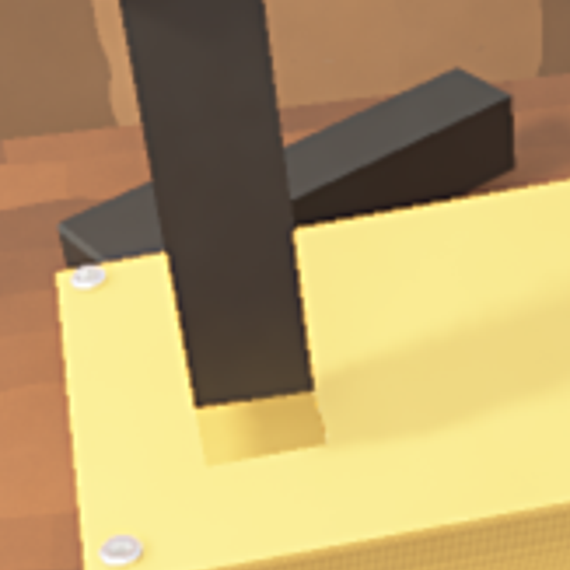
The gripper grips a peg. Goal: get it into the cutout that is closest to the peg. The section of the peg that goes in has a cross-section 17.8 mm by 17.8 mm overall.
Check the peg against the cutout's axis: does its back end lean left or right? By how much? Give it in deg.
0.0 degrees
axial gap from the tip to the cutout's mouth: 15 mm
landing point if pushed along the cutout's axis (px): (262, 441)
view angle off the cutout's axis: 51.6 degrees
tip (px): (250, 366)
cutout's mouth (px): (258, 417)
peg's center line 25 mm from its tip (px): (227, 225)

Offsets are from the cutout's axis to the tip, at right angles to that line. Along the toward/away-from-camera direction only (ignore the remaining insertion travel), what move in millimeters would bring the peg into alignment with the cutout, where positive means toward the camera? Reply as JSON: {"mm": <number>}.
{"mm": -6}
